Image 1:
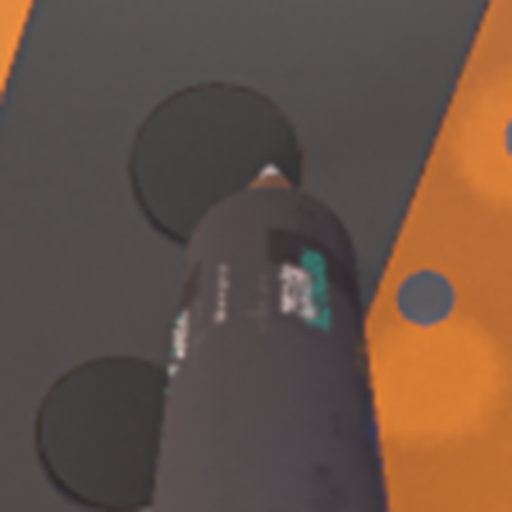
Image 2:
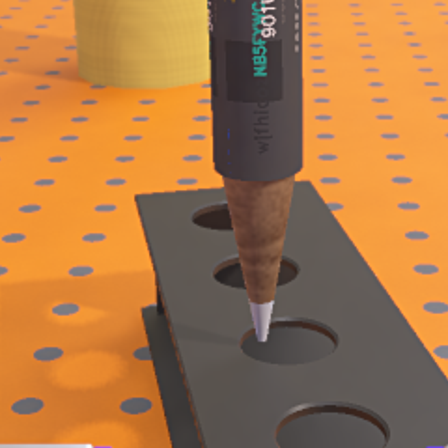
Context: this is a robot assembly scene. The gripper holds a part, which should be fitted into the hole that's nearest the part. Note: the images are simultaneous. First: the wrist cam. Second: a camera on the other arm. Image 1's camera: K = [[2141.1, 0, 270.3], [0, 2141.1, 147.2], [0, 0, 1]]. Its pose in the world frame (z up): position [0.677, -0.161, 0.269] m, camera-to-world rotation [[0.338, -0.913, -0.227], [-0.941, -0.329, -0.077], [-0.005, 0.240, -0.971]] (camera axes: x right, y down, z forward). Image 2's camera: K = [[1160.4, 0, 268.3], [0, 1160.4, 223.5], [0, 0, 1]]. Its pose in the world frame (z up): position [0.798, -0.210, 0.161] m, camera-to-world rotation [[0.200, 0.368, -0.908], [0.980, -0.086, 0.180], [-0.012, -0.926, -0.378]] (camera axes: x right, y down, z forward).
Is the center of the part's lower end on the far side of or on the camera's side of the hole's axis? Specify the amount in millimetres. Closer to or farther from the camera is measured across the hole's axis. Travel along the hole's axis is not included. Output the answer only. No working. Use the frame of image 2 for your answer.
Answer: 2.6 mm to the camera's side
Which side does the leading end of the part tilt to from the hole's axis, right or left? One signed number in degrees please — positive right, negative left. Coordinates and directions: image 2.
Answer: 0
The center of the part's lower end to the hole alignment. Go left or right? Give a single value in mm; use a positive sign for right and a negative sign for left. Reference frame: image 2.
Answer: 4.4
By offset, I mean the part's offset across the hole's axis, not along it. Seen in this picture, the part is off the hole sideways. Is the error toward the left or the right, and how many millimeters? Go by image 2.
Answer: Toward the left, 4.4 mm
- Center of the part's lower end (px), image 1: (270, 174)
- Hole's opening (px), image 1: (218, 170)
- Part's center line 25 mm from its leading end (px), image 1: (270, 248)
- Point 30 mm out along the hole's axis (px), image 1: (208, 260)
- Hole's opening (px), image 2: (287, 339)
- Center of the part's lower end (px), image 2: (262, 339)
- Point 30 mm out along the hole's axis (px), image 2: (286, 174)
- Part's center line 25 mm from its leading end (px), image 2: (259, 201)
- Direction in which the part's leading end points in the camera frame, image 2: [0.02, 0.92, 0.38]
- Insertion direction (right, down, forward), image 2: [0.01, 0.93, 0.38]
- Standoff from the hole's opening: 1.5 mm
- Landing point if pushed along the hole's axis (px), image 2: (262, 347)
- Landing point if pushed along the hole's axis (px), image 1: (270, 170)
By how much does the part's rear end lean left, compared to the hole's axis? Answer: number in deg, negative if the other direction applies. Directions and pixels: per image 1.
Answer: 0
